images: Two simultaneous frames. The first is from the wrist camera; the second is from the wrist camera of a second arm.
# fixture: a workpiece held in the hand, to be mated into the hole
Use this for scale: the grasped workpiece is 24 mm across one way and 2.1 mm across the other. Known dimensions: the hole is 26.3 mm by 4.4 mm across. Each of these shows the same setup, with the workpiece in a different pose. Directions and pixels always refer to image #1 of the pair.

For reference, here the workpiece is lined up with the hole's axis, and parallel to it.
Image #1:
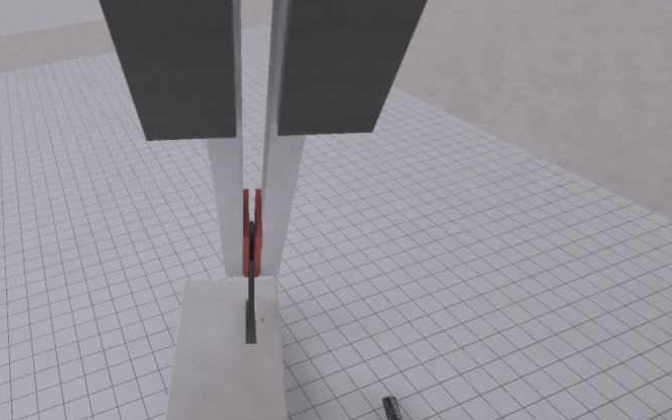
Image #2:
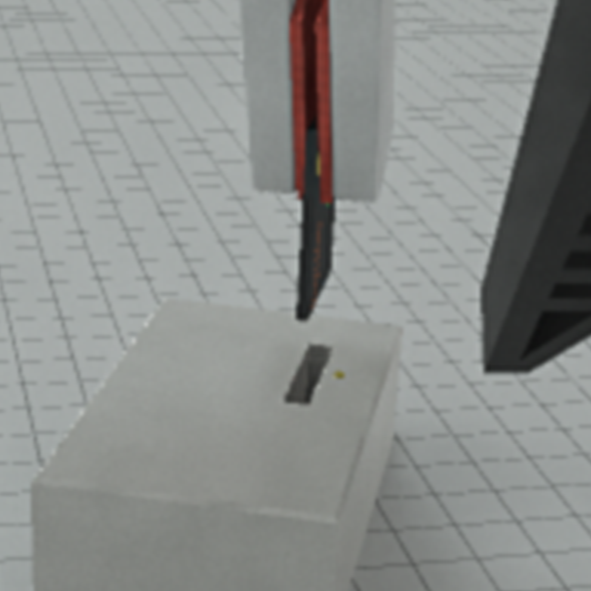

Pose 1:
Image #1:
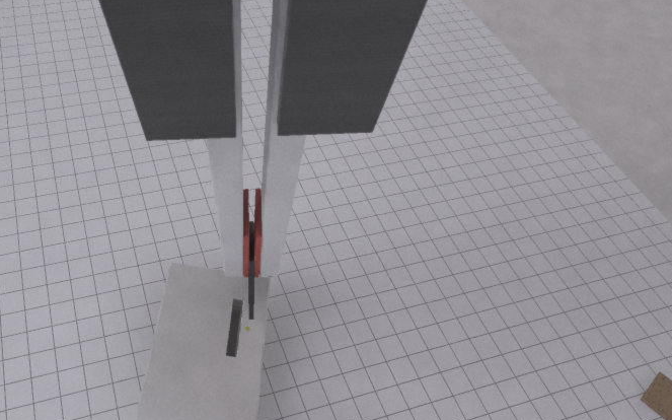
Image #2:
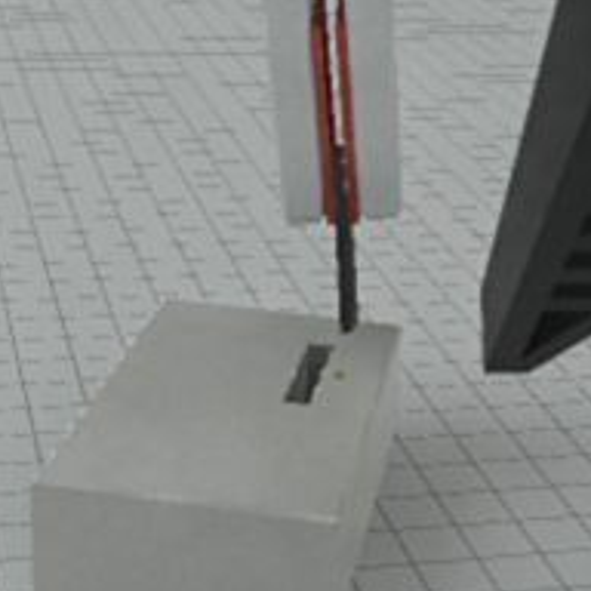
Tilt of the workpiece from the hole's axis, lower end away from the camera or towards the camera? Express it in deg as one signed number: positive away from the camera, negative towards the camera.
-15
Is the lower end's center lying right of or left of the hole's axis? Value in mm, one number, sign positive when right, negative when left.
3.0
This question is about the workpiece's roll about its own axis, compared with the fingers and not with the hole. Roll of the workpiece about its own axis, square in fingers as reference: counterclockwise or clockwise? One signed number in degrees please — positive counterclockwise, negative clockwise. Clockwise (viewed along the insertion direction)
0
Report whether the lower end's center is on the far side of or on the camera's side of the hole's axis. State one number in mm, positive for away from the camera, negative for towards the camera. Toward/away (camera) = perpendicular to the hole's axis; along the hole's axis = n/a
13.0
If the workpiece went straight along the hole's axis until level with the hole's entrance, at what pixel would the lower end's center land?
(249, 302)

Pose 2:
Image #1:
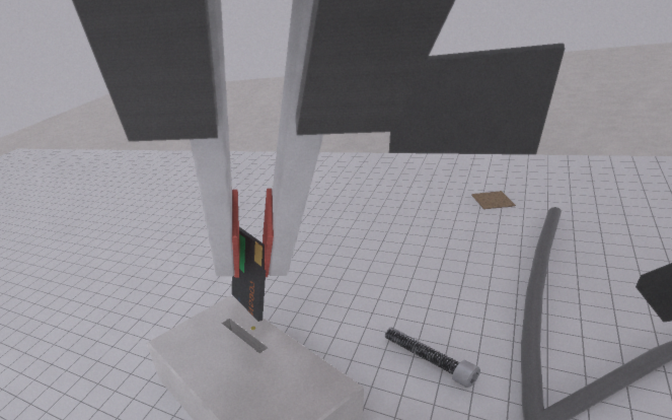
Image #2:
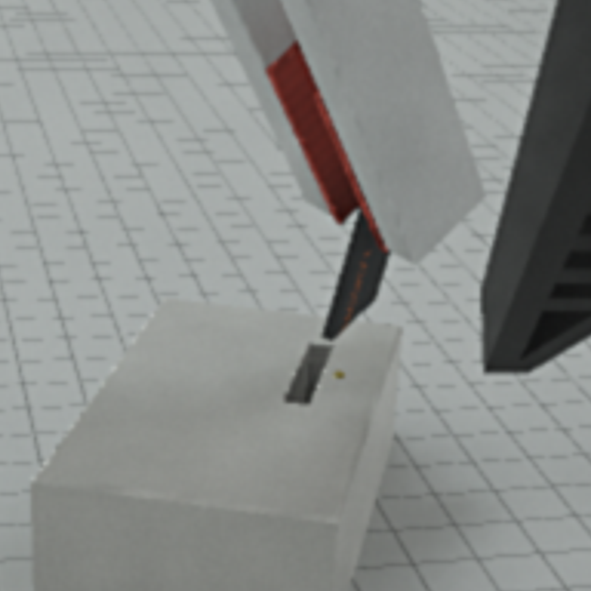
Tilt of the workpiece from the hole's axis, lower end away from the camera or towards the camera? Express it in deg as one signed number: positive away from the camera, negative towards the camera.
-6
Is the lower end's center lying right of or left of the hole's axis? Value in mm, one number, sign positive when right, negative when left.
3.0
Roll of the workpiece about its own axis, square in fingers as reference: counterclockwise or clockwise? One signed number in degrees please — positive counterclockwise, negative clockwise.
27
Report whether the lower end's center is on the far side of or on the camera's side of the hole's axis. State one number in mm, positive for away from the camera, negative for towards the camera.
6.3
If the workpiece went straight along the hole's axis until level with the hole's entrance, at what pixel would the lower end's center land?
(249, 323)

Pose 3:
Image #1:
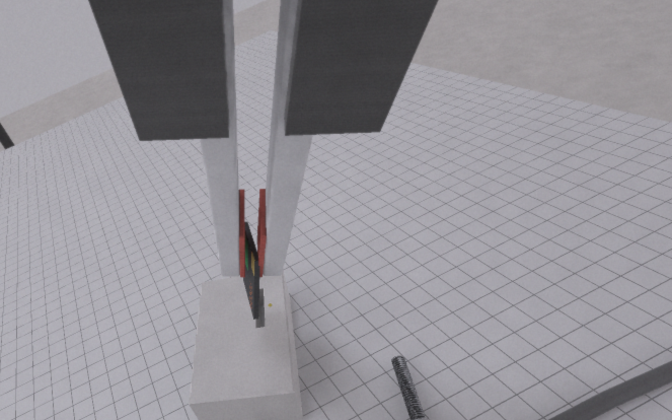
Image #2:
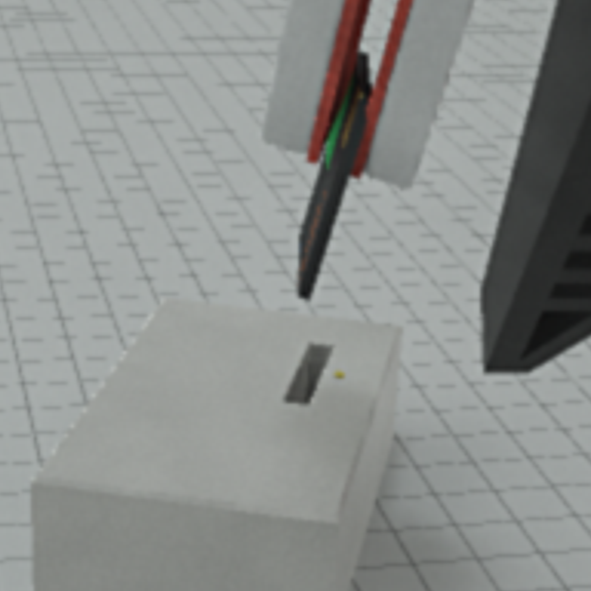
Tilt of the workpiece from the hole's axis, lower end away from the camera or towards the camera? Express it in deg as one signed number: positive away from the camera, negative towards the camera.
3
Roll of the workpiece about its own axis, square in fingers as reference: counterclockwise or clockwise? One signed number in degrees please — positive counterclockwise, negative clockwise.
10
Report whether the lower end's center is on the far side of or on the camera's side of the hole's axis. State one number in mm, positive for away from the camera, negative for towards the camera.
-19.0
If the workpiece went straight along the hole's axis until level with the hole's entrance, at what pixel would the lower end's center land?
(263, 336)
